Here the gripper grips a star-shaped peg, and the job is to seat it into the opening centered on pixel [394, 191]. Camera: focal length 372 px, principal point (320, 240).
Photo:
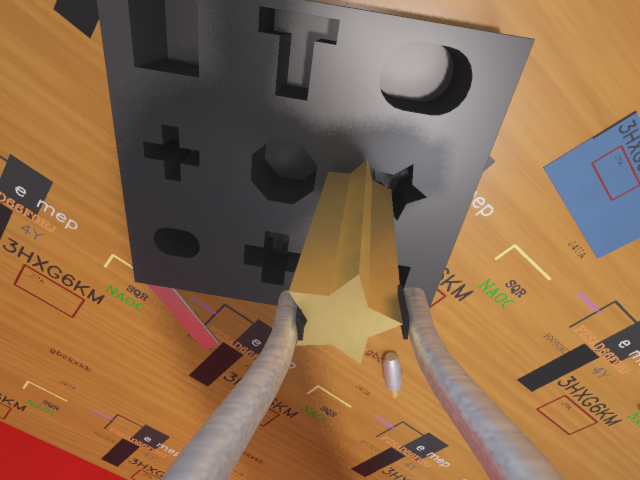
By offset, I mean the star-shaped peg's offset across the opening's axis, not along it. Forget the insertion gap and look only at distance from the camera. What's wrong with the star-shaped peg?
Too close to the camera.

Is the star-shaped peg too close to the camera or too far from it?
Too close

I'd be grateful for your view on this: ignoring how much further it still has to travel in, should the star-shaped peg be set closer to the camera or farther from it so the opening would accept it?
farther

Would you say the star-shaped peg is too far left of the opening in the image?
Yes

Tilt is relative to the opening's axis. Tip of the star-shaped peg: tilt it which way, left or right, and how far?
3° to the left

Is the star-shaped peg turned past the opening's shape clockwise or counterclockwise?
counterclockwise

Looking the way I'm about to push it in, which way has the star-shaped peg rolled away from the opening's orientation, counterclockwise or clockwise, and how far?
Counterclockwise, 12°.
